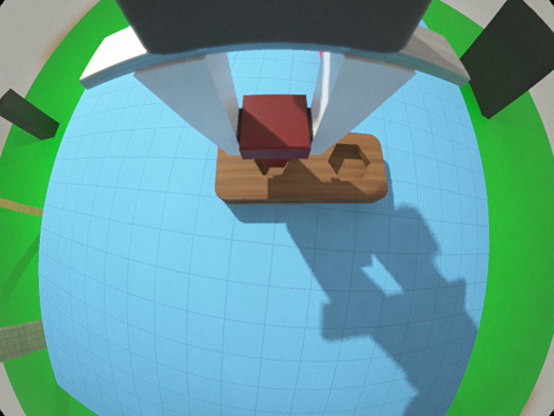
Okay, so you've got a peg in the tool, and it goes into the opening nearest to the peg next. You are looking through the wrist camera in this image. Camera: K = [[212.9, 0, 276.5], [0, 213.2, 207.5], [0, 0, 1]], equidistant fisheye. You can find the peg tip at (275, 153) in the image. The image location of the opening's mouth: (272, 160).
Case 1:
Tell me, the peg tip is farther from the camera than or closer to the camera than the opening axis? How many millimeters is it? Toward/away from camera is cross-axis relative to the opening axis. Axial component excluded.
farther, 1.6 mm

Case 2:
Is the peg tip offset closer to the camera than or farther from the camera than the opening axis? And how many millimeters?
farther, 1.6 mm

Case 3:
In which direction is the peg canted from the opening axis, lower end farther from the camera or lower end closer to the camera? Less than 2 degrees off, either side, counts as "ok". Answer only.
ok

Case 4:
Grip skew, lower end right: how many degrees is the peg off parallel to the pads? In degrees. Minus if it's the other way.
0
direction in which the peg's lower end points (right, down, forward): [-0.01, 0.18, 0.98]
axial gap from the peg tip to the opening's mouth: 8.7 mm
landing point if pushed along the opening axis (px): (275, 158)
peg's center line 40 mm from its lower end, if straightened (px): (274, 118)
